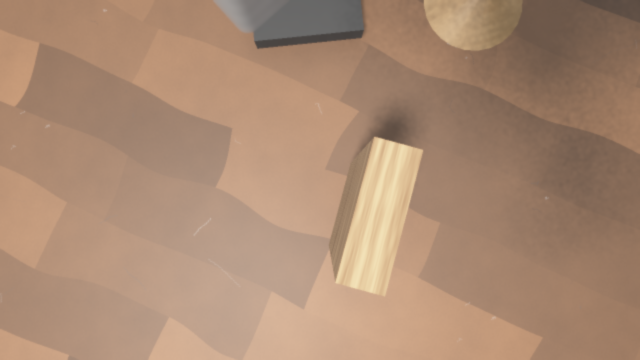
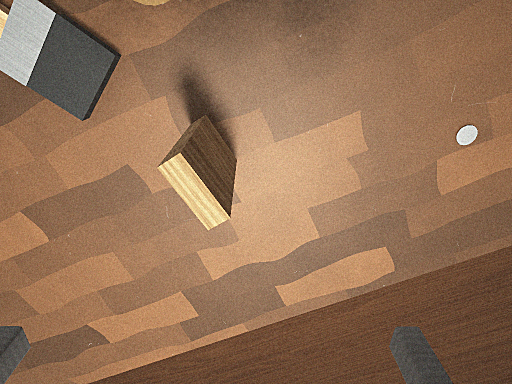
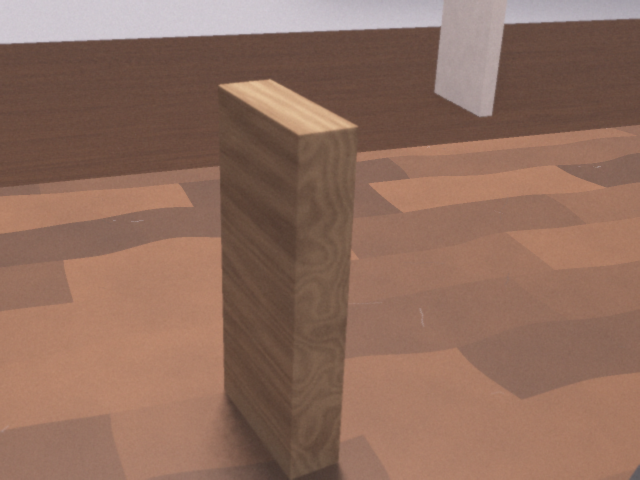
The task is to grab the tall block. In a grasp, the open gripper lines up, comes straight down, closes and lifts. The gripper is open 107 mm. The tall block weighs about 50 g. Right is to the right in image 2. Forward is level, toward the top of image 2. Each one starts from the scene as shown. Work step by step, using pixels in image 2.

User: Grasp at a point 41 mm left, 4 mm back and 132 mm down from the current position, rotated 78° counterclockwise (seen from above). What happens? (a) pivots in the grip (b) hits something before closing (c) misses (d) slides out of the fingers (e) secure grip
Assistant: Open fingertips: [166, 239] and [185, 99]
Their height above the table: 66 mm
Way in: clear.
The fingers overlap it by 38 mm from their tips.
They meet a corner or a slope.
That's too steep for friction to hold.
Answer: d

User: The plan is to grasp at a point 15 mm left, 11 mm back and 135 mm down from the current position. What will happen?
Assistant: Open fingertips: [137, 182] and [287, 184]
Their height above the table: 64 mm
Way in: clear.
The fingers overlap it by 41 mm from their tips.
Width at the pads: 23 mm
Once gripped, the pads press on it head-on.
Weight: about 50 g
Center of mass: [206, 162], 14 mm horizontally from the middle of where it's gripped
The pads can hold that.
Answer: It's held firmly, and lifts cleanly.

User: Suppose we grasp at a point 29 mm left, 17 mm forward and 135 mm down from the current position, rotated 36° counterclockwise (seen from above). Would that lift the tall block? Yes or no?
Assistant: Open fingertips: [132, 188] and [254, 100]
Their height above the table: 64 mm
Way in: clear.
The fingers overlap it by 41 mm from their tips.
Width at the pads: 16 mm
Once gripped, the pads press on it head-on.
Weight: about 50 g
Center of mass: [206, 162], 18 mm horizontally from the middle of where it's gripped
The pads can hold that.
Answer: Yes
